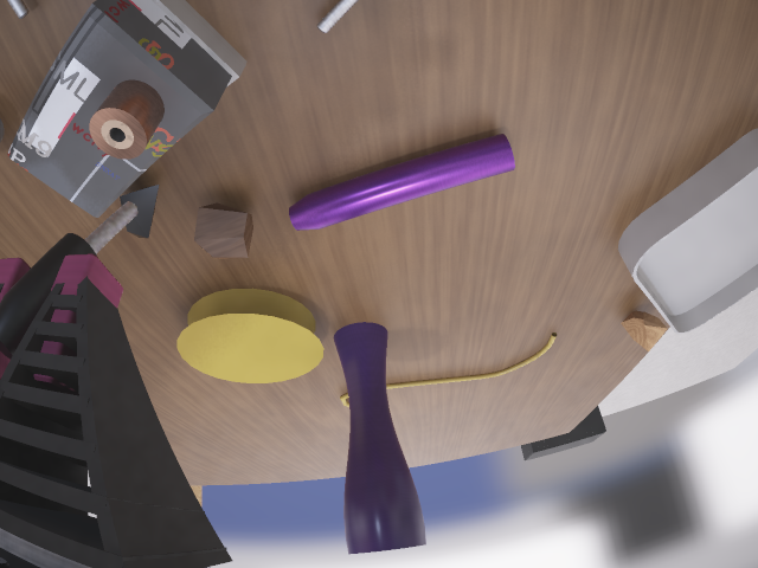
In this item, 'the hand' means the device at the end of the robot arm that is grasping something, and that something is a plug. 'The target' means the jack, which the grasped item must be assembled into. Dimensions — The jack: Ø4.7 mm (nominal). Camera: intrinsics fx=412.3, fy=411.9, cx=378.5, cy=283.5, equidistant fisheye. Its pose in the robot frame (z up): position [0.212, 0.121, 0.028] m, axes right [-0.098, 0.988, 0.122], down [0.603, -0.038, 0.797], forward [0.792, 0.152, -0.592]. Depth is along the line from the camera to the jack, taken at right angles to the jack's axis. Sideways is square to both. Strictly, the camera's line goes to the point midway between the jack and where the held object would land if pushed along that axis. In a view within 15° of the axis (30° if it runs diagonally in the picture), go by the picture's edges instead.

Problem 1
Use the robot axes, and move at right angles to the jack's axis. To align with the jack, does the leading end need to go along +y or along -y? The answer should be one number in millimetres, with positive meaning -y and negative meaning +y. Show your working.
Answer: Move right ≈ -12.3 mm, along [0.67, 0.75, 0.03]
Move farther from the camera ≈ 0.4 mm, along [0.74, -0.66, -0.14]
y: -12.3 × 0.75 + 0.4 × -0.66 = -9.5 mm
Answer: 9.5
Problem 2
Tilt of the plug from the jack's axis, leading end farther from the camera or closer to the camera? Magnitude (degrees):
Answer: 2° farther
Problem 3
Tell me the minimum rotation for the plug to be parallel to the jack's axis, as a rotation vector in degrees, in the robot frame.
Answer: [-14, 15, 3]
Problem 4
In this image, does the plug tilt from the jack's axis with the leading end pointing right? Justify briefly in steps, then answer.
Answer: Leading end at [132, 207]
30 mm back along its center line: [44, 294]
If it were straight, that would be at [87, 326]
The difference has a component of 51.6 px left
At about 4.93 px/mm, that's 51.6 / 4.93 = 10.5 mm
Its back end leans asin(10.5 / 30) = 20° that way, so its leading end points right
Answer: Yes
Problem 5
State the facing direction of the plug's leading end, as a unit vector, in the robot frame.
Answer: [0.18, 0.34, -0.92]
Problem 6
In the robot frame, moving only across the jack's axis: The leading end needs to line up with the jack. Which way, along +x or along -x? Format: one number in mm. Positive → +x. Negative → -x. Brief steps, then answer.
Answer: Move right ≈ -12.3 mm, along [0.67, 0.75, 0.03]
Move farther from the camera ≈ 0.4 mm, along [0.74, -0.66, -0.14]
x: -12.3 × 0.67 + 0.4 × 0.74 = -7.9 mm
Answer: -7.9
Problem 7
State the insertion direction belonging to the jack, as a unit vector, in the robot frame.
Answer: [-0.09, 0.11, -0.99]
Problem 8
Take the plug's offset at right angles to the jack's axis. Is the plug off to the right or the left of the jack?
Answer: It's off to the right.
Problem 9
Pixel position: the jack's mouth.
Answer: [117, 134]
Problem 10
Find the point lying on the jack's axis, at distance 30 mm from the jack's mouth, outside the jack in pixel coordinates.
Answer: [64, 228]
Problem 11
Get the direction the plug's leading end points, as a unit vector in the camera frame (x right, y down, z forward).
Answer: [0.21, -0.64, 0.74]
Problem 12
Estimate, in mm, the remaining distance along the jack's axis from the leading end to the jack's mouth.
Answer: 17.4 mm
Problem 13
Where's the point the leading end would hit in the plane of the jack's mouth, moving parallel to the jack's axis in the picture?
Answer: [157, 156]
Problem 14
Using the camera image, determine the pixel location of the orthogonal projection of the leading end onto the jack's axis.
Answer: [87, 184]
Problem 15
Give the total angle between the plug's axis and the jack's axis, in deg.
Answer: 20
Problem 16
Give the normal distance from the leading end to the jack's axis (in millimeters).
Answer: 12.3
